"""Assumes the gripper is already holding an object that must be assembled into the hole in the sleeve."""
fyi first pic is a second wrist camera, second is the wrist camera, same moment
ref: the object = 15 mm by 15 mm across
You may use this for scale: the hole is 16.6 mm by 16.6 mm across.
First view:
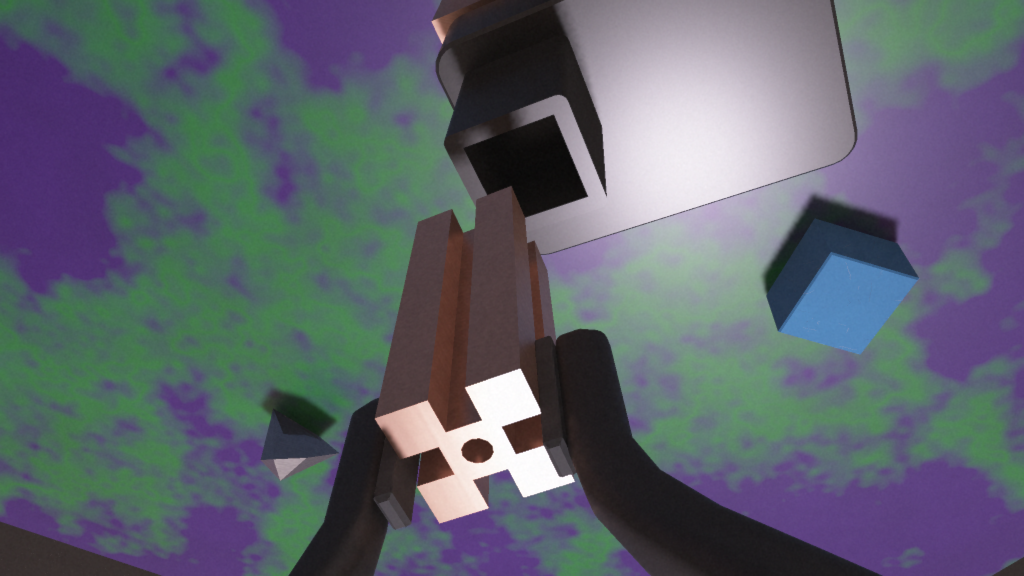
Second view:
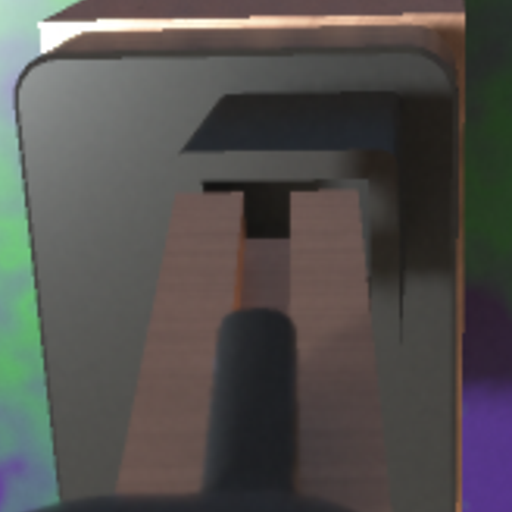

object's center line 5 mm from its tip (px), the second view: [268, 301]
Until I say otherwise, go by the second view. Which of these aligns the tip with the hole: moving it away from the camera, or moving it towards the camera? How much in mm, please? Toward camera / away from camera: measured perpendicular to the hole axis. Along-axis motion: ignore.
away, 5 mm
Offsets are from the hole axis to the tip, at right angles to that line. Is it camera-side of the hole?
Yes.
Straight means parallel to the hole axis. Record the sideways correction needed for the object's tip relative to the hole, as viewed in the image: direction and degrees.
Right, 7°
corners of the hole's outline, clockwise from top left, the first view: [463, 147], [553, 114], [588, 196], [502, 225]
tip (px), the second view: [269, 274]
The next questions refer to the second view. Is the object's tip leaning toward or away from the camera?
It's leaning toward the camera.
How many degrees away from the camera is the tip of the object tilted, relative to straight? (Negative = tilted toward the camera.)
-5°
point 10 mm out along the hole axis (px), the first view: [523, 201]
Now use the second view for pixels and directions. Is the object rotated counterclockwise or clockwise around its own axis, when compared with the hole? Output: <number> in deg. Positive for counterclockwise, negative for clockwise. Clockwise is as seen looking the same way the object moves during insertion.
-1
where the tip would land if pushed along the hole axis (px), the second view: [293, 206]
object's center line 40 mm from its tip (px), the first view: [478, 410]
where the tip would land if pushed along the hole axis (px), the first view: [495, 179]
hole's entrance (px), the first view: [526, 172]
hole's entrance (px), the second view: [288, 260]
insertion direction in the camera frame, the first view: [0.07, -0.59, 0.80]
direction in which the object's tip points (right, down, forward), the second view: [-0.02, -0.48, 0.88]
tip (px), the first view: [483, 246]
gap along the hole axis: 21 mm
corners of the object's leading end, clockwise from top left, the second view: [175, 193], [357, 190], [357, 350], [186, 353]
